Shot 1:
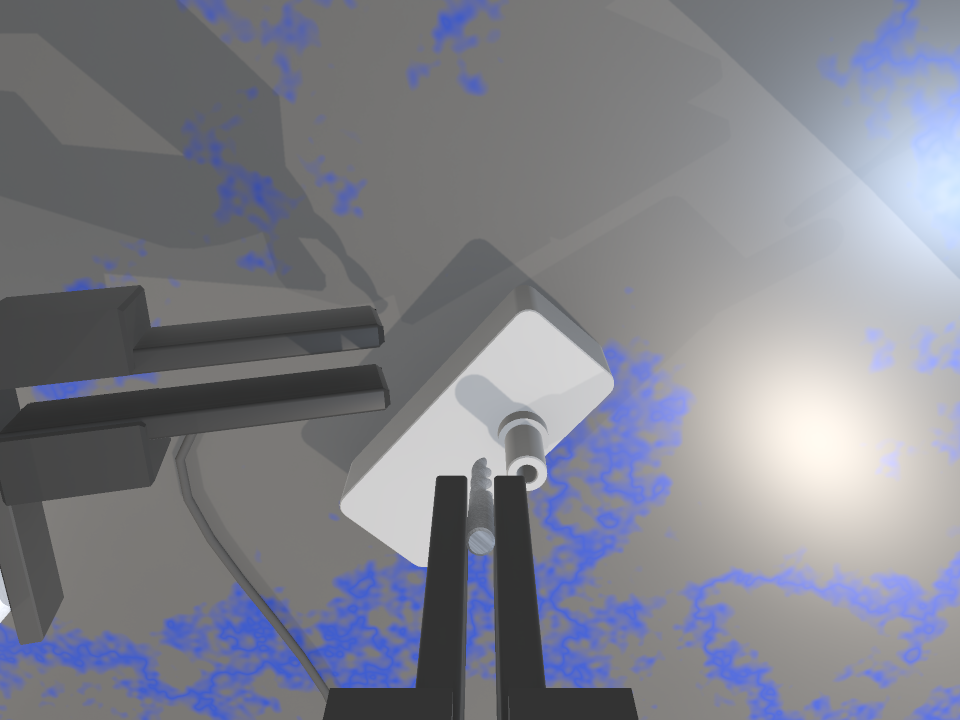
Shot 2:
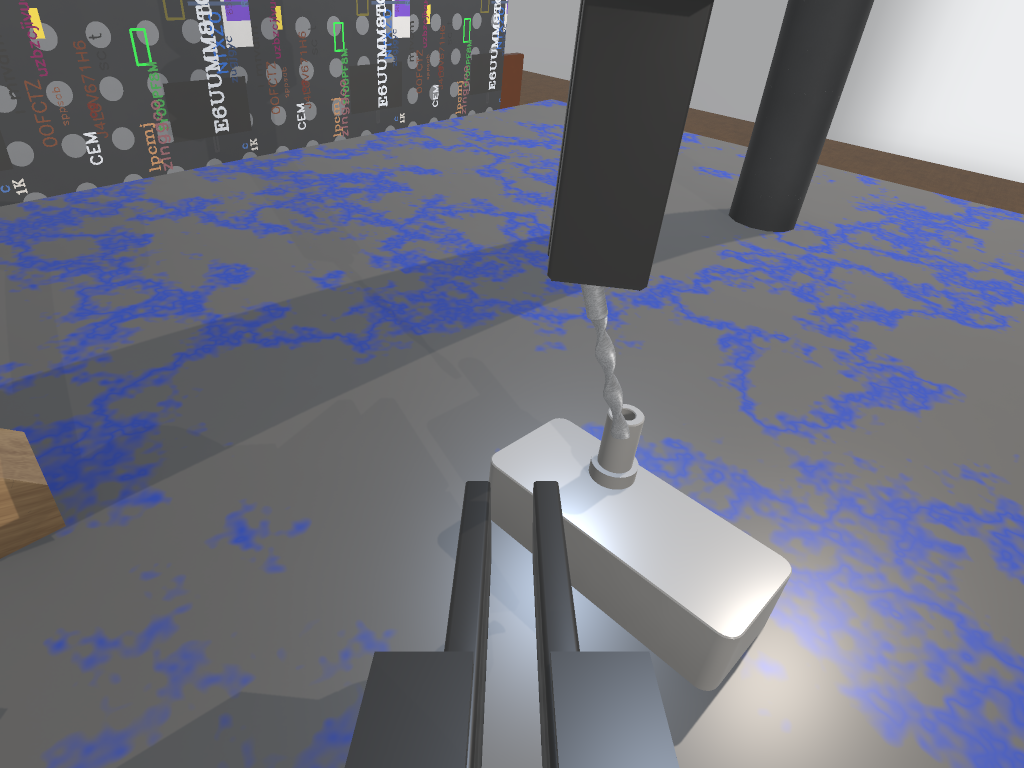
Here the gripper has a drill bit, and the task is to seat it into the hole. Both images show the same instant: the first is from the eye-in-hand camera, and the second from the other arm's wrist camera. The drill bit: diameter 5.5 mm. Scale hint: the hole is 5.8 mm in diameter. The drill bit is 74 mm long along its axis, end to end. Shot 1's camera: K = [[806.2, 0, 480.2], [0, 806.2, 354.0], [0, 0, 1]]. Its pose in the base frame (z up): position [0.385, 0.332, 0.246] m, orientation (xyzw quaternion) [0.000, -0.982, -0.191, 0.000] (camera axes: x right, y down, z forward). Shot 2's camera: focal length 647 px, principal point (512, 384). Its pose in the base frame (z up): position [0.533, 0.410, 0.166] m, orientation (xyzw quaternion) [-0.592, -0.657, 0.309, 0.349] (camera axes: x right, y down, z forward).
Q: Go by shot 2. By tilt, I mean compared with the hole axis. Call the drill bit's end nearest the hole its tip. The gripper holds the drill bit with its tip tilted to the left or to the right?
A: The tip is tilted to the right.
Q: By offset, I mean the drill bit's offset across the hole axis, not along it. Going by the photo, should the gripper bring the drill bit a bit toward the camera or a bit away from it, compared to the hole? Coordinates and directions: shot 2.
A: A bit away from the camera, 13.0 mm.
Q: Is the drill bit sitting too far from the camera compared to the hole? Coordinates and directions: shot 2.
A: No
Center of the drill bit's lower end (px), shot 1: (481, 466)
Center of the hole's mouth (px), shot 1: (526, 474)
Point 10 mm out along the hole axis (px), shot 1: (528, 493)
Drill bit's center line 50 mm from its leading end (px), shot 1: (480, 511)
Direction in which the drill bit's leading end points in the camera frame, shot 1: [0.00, -0.05, 1.00]
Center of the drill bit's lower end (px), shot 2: (620, 436)
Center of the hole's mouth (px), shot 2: (626, 414)
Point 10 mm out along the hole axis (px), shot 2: (632, 387)
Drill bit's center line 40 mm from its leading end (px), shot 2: (598, 317)
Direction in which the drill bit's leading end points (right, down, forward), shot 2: [0.24, 0.81, 0.54]
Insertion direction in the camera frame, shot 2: [-0.09, 0.82, 0.57]
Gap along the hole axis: 1.0 mm
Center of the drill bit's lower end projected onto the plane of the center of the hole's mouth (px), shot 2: (620, 439)
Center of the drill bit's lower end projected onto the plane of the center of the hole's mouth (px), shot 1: (481, 464)
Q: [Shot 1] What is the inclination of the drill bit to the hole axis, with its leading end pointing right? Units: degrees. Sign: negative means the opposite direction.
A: -1
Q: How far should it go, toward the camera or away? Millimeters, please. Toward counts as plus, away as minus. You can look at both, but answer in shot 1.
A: -3.7 mm
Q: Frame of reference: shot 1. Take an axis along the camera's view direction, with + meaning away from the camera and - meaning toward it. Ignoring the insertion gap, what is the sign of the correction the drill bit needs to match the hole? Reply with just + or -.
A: +
